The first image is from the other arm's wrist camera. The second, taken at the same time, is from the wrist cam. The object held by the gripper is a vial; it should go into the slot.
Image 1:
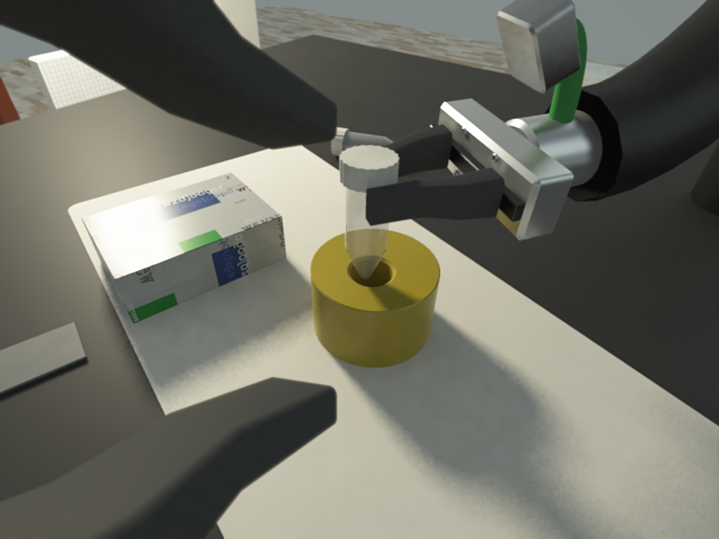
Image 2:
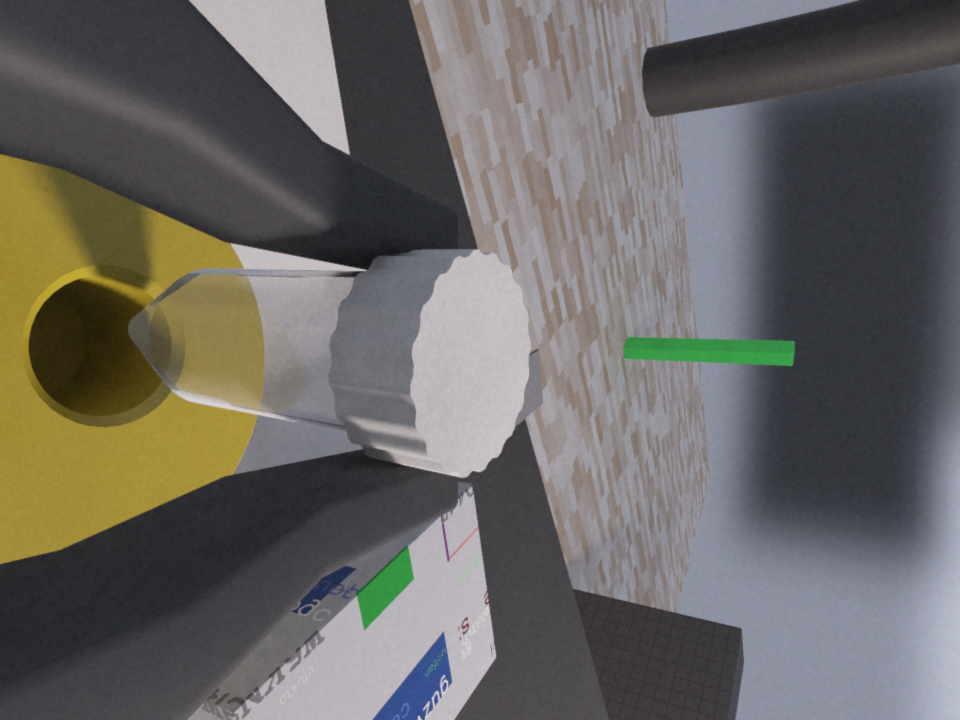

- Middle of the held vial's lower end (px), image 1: (364, 275)
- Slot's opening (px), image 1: (371, 270)
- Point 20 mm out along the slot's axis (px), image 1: (372, 246)
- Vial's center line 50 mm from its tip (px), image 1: (367, 208)
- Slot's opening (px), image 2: (112, 346)
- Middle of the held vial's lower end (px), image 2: (143, 329)
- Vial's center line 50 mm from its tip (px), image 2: (318, 347)
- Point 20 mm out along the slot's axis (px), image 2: (175, 349)
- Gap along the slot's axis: 0.3 mm
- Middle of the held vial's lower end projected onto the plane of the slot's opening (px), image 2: (142, 329)
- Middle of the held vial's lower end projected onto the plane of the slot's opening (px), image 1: (364, 276)
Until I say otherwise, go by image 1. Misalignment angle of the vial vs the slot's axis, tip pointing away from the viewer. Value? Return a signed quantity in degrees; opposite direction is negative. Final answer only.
-3
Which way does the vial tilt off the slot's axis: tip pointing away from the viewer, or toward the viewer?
Toward
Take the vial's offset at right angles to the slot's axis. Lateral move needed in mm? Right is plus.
4.2 mm
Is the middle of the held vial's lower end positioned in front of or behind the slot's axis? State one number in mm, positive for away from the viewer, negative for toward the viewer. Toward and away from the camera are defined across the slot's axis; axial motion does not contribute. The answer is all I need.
-5.7
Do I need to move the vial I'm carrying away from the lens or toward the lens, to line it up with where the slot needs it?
I need to move it away from the lens.
